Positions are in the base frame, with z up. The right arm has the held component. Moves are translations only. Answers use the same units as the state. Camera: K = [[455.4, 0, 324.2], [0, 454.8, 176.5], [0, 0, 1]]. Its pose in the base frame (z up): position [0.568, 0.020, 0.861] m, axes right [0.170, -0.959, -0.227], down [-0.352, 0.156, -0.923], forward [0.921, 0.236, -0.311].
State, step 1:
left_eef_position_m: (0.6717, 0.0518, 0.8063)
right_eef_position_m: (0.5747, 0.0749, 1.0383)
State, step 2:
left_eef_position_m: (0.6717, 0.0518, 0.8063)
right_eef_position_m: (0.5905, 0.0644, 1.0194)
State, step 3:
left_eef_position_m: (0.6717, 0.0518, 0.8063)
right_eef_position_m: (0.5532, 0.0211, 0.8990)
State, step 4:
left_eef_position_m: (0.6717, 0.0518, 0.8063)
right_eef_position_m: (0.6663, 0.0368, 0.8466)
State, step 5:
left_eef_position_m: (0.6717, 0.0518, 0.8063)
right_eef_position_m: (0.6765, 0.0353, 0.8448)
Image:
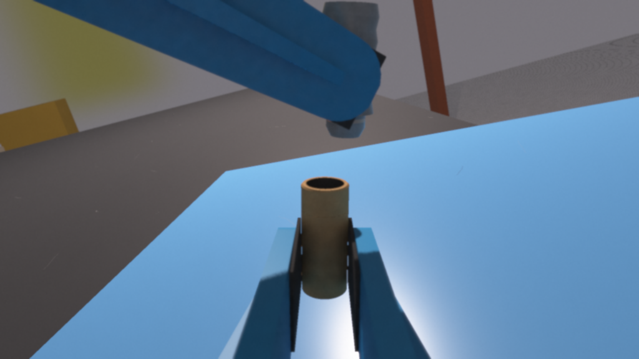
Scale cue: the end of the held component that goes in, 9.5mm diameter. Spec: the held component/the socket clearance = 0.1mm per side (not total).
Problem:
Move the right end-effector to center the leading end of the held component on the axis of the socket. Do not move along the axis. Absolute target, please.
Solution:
(0.6754, 0.0398, 0.8459)
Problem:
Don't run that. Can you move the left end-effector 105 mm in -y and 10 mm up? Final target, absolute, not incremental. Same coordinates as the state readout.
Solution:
(0.6717, -0.0532, 0.8163)
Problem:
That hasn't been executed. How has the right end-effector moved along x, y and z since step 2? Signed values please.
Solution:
(0.0860, -0.0291, -0.1746)
